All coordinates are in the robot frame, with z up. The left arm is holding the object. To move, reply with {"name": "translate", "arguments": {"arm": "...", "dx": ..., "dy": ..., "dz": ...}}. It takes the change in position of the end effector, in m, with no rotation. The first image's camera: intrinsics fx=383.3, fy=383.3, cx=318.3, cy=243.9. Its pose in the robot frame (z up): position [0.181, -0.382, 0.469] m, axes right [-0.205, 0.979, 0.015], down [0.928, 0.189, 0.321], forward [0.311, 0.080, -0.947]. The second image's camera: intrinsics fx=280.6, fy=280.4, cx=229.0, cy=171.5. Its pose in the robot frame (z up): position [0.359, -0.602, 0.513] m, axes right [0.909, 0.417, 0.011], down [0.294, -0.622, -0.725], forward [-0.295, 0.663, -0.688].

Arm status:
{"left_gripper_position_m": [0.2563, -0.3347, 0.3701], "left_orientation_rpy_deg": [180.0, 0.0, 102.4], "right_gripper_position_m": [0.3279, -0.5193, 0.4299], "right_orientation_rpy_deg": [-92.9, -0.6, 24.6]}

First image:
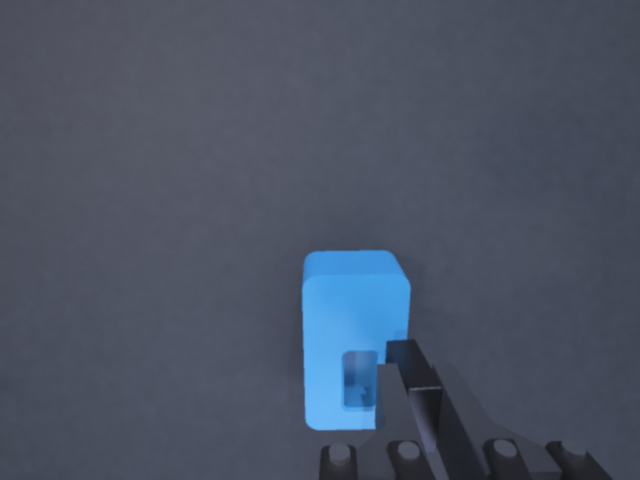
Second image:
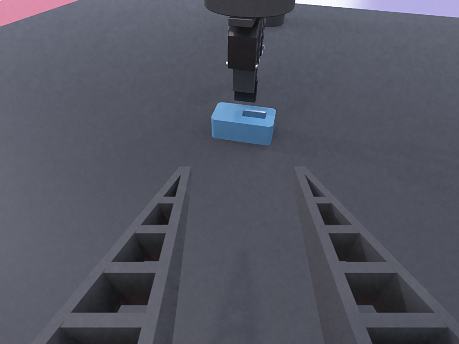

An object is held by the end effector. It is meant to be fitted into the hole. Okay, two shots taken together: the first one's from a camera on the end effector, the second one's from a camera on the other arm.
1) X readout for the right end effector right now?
0.3279 m
